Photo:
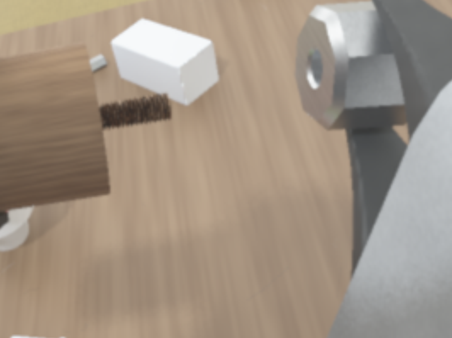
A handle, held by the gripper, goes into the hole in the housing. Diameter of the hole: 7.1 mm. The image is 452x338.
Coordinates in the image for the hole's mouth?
[314, 67]
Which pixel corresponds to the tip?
[168, 106]
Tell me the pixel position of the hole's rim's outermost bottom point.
[315, 84]
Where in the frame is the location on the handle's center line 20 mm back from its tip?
[72, 122]
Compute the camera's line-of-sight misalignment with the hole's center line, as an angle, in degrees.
69
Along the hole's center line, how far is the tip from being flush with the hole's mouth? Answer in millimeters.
29.5 mm
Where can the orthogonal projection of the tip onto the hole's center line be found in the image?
[167, 77]
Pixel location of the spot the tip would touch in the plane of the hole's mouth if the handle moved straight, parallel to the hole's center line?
[315, 95]
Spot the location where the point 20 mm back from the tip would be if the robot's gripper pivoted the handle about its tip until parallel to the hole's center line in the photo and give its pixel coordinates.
[71, 112]
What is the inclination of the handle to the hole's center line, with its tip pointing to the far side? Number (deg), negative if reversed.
1
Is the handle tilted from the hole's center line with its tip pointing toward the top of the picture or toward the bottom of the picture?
up
